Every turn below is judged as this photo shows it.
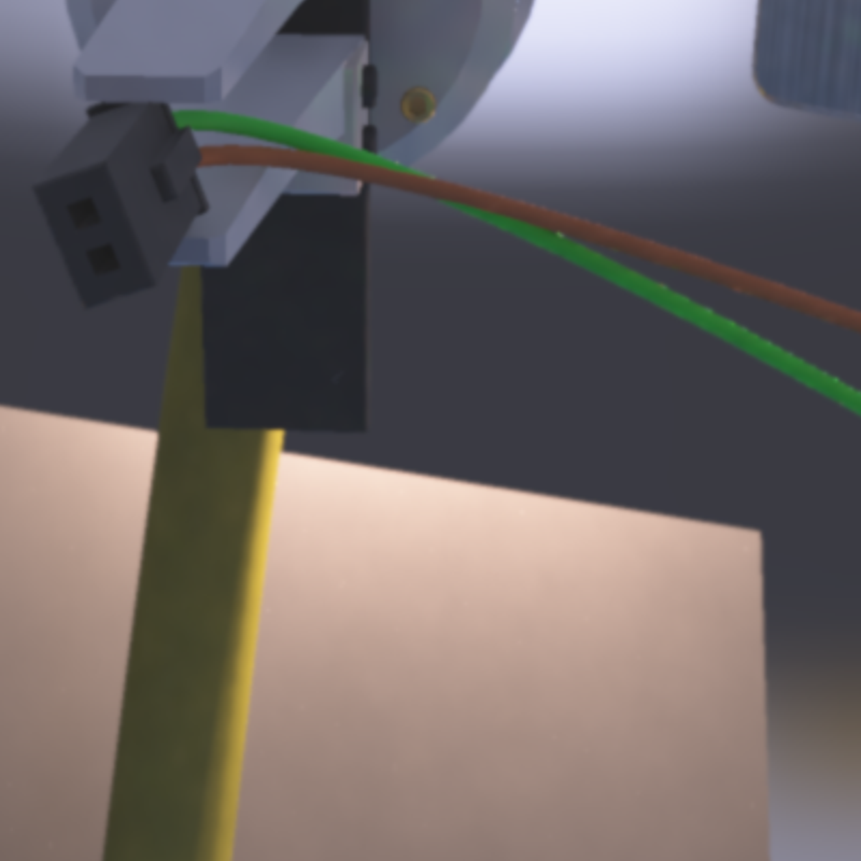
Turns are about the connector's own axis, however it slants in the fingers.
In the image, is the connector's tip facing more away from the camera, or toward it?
Toward
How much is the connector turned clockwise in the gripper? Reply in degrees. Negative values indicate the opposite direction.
-20
